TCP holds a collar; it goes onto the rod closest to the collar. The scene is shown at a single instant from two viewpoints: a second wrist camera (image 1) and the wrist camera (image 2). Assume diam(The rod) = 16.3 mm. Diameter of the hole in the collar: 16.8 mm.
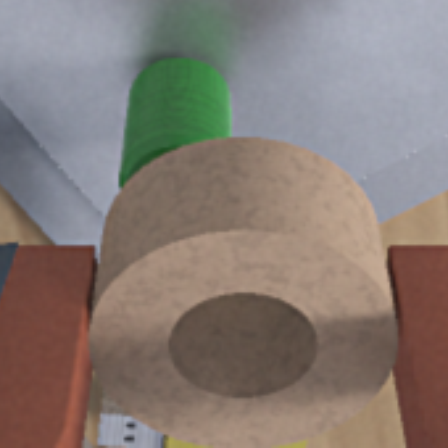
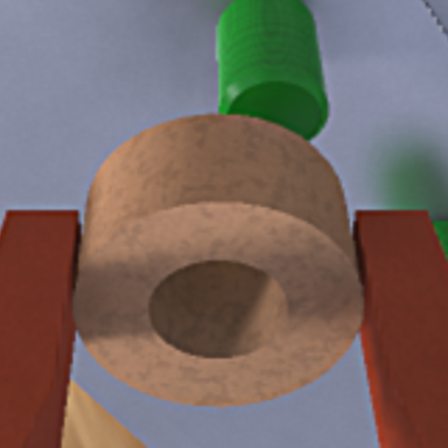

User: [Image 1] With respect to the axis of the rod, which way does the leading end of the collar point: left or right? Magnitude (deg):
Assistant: right, 0.6°

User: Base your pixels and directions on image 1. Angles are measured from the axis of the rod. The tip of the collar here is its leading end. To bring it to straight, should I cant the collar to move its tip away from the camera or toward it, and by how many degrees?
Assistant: Tip away from the camera, 2.7°

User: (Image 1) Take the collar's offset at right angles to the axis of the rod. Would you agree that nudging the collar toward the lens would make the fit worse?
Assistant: Yes
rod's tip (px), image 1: (175, 186)
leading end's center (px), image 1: (240, 244)
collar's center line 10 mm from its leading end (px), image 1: (242, 312)
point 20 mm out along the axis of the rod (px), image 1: (170, 303)
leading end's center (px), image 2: (215, 214)
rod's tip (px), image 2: (274, 117)
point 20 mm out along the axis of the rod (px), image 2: (285, 235)
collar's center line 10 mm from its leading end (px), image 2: (217, 279)
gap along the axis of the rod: 1.41 cm
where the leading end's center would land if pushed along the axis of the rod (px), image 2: (214, 134)
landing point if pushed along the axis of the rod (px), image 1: (237, 167)

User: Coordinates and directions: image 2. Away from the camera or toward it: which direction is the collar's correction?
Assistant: Toward the camera.

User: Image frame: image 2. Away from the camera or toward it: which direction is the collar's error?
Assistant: Away from the camera.

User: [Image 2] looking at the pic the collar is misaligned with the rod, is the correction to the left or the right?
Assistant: to the right
